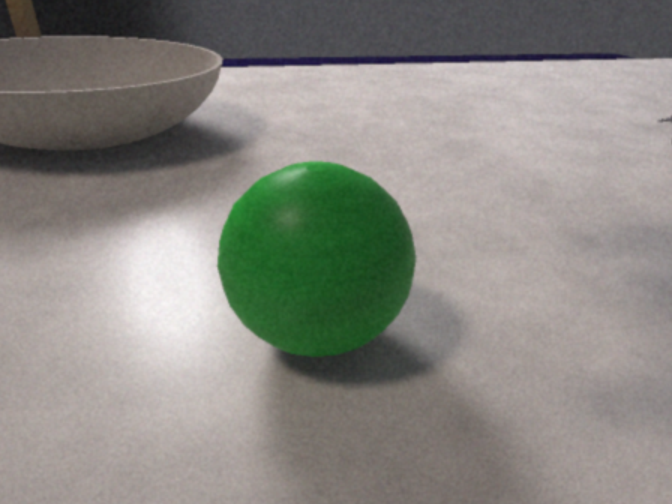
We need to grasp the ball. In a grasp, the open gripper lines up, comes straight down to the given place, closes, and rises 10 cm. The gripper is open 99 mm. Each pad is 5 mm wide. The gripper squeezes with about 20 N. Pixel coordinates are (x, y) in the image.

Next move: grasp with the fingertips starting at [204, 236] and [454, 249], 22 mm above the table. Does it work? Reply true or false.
false
